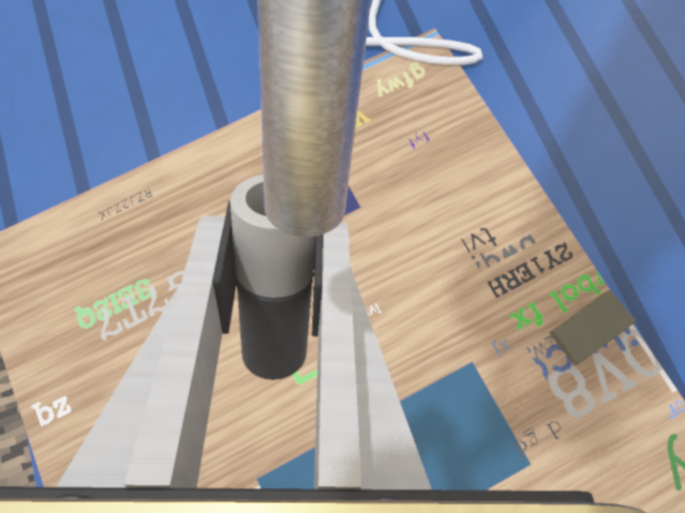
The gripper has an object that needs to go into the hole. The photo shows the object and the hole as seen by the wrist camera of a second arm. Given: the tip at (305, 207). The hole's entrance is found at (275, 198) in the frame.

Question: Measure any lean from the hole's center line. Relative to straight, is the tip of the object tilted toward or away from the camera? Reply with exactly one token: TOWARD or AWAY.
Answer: AWAY
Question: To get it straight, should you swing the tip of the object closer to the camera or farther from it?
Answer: closer
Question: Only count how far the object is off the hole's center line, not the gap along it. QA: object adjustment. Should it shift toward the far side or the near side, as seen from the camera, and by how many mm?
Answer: Far side, 24.5 mm
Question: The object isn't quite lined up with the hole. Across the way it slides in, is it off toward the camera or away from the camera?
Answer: toward
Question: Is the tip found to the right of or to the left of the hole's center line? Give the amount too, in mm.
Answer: right, 4.7 mm
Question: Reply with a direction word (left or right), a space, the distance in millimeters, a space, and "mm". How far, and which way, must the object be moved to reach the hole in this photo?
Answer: left 4.7 mm
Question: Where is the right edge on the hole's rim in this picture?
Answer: (305, 199)
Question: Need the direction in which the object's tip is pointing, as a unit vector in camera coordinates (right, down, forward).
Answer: [-0.10, 0.67, 0.73]
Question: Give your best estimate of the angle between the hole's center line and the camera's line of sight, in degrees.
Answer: 52 deg
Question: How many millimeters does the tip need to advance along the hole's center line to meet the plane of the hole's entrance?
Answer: 17.9 mm
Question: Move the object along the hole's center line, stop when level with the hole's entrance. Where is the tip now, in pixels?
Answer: (299, 294)
